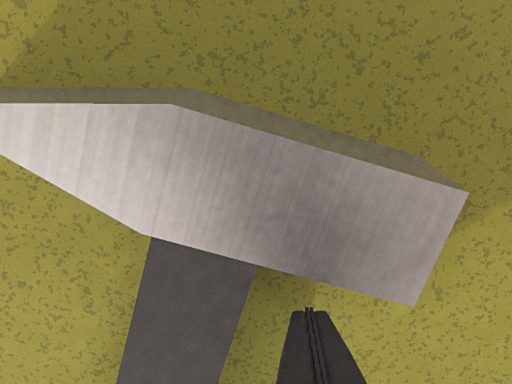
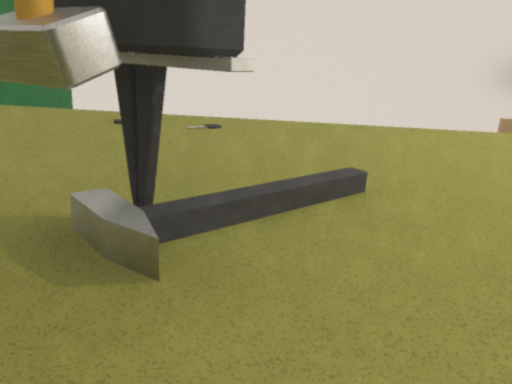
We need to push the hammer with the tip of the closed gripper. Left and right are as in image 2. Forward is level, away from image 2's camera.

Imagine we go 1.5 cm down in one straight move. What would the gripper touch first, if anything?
The table
